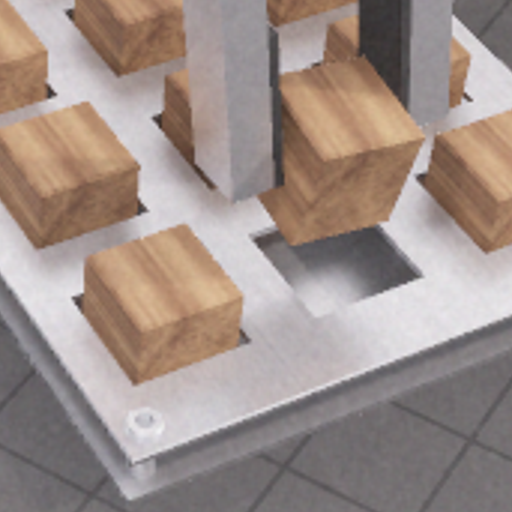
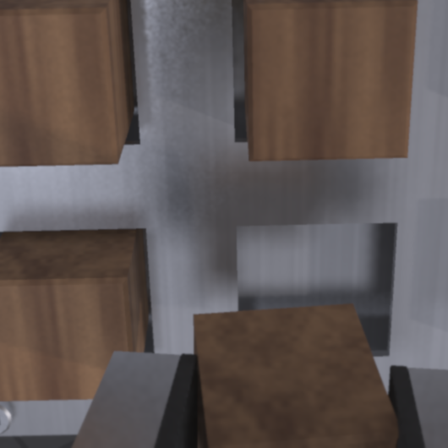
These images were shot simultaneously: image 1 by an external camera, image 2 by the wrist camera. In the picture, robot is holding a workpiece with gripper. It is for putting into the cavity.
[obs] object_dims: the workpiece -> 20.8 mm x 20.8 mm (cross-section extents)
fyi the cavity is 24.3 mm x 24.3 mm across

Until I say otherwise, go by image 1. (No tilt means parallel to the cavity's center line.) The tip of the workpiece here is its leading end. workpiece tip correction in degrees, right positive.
8.9
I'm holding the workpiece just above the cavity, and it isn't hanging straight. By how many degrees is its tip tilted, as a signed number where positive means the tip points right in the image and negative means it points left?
-8.9°
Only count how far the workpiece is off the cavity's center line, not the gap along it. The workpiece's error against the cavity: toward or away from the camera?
Toward
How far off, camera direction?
4.7 mm too close to the camera.
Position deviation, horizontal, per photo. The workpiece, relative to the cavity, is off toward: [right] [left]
Left
